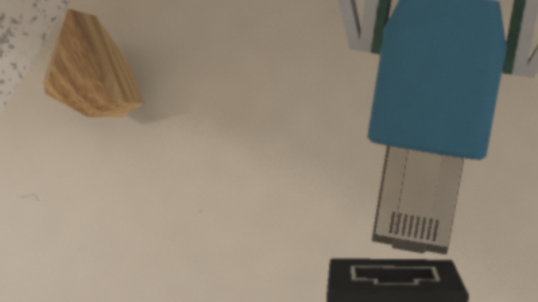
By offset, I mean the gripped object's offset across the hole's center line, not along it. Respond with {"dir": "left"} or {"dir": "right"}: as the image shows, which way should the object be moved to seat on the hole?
{"dir": "left"}

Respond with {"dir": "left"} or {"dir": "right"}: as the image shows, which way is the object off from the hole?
{"dir": "right"}

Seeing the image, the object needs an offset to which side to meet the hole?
The left

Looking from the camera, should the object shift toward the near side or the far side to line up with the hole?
Near side

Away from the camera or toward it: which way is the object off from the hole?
away

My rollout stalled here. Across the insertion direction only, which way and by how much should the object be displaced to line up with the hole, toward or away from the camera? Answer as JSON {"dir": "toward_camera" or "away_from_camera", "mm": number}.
{"dir": "toward_camera", "mm": 3.0}

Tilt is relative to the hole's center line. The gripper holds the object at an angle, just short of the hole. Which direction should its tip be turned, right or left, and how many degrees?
Right, 8 degrees

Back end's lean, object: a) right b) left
a
